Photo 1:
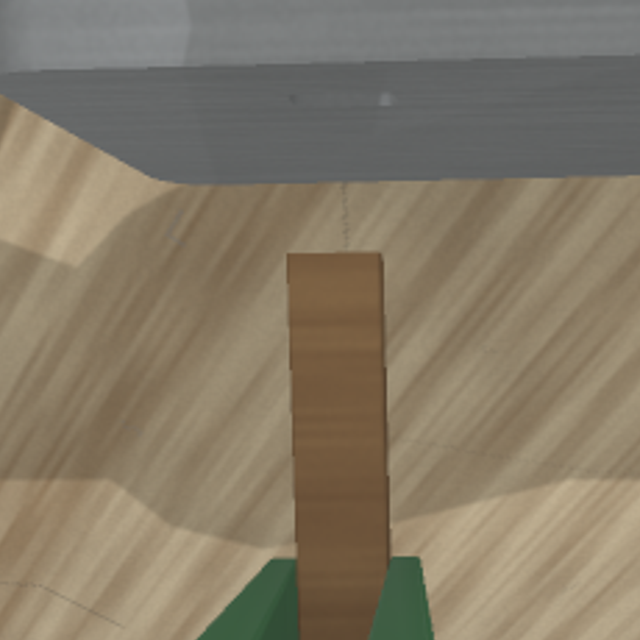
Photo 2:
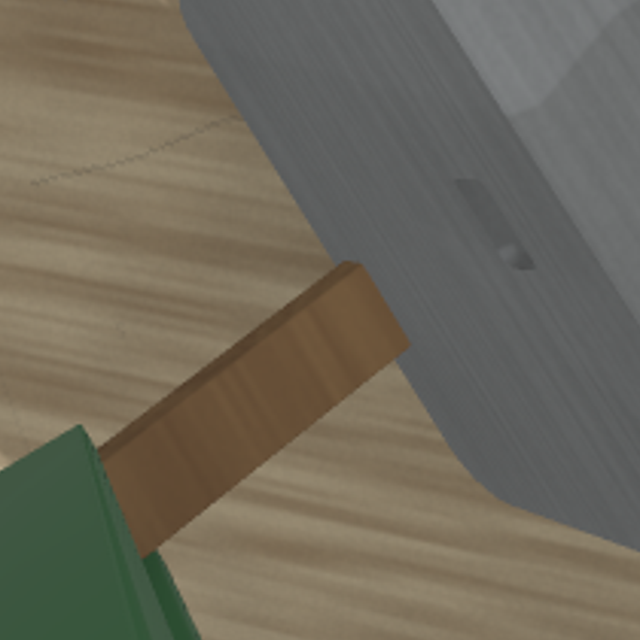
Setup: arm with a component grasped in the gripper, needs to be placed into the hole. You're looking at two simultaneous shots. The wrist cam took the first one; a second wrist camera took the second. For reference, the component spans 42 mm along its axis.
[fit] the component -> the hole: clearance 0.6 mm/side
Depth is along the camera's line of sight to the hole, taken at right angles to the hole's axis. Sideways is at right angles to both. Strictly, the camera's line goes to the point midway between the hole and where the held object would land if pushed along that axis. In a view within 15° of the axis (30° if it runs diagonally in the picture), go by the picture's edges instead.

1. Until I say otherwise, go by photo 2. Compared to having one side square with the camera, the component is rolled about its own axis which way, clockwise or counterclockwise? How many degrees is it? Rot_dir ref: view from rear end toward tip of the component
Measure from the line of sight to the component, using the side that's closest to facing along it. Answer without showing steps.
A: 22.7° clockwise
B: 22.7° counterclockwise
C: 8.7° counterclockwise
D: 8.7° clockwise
A
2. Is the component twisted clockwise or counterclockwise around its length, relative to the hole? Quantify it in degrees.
clockwise, 3.1°
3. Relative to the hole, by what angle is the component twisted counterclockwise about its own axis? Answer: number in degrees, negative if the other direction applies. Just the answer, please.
-3.1
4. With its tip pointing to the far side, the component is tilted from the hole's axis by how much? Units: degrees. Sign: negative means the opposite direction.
0.0
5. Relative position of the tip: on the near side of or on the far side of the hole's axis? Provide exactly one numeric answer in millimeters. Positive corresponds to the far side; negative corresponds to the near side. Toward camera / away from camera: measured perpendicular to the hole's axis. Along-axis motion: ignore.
-1
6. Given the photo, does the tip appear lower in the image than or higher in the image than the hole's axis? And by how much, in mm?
higher, 1 mm
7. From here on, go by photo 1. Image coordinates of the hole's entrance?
(343, 100)
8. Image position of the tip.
(335, 255)
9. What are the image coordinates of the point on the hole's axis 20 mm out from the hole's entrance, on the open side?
(349, 328)
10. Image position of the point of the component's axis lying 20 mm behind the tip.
(341, 480)
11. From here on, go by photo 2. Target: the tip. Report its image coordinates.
(377, 303)
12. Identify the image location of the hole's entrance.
(494, 224)
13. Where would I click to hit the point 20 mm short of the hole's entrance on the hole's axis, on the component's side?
(324, 357)
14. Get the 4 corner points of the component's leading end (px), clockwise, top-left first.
(342, 259), (362, 263), (413, 347), (391, 341)
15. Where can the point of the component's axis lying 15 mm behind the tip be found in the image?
(242, 407)
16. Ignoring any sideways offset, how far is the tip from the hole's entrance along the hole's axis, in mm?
14 mm
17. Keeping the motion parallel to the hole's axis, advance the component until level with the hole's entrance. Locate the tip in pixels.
(491, 214)
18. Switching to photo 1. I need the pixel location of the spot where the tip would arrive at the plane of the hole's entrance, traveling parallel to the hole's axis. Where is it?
(330, 99)
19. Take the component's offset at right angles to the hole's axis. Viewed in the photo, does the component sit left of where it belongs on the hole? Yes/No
Yes
